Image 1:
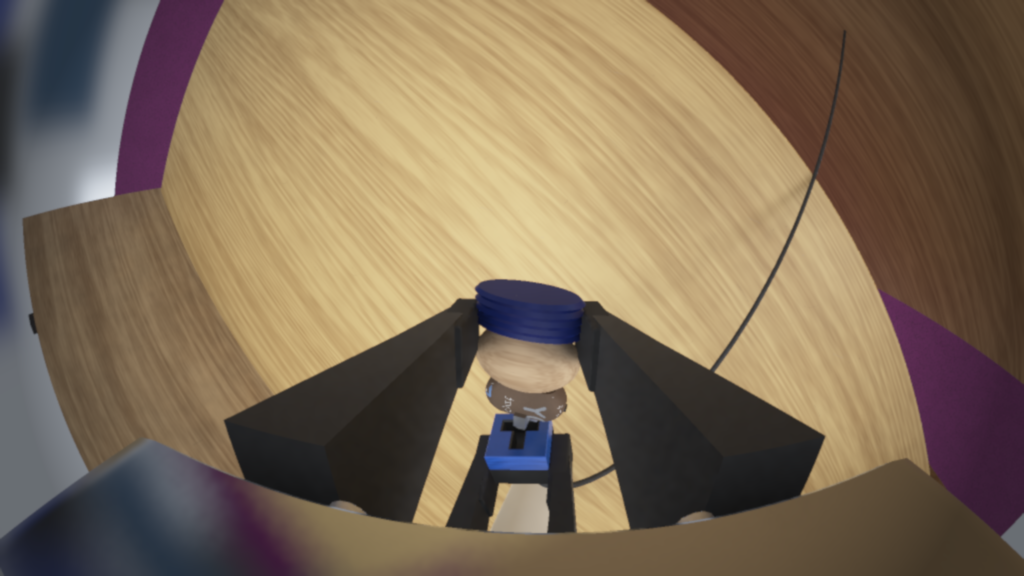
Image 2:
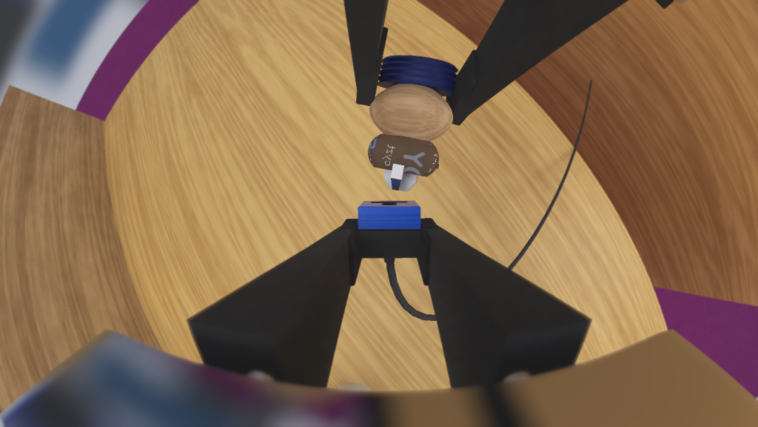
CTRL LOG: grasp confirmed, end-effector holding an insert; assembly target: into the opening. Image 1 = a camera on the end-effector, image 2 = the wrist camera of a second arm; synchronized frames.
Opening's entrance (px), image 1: (518, 433)
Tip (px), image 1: (524, 421)
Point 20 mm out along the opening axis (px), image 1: (510, 404)
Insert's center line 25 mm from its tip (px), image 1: (526, 382)
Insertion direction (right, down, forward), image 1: [0.19, 0.88, 0.44]
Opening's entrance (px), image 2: (389, 203)
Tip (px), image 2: (396, 189)
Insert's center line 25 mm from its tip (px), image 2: (405, 140)
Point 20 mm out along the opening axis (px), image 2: (388, 162)
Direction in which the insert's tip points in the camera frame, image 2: [-0.18, 0.97, 0.14]
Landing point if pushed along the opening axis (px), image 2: (396, 202)
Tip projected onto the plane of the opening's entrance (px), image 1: (527, 430)
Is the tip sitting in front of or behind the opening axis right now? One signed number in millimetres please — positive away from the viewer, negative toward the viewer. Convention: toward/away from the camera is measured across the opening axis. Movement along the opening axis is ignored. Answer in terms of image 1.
0.7
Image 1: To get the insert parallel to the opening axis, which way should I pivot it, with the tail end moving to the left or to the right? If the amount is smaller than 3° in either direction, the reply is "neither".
Left
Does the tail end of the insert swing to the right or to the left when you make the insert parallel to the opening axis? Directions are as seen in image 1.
Left
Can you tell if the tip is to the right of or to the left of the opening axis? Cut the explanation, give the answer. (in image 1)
Right
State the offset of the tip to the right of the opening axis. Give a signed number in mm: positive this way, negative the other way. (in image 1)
4.3
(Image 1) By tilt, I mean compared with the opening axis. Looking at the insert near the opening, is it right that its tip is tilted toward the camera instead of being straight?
No
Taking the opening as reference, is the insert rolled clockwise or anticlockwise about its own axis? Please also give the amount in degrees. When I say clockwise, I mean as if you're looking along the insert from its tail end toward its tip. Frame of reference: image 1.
11° clockwise
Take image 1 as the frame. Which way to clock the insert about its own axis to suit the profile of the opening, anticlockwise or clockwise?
Anticlockwise
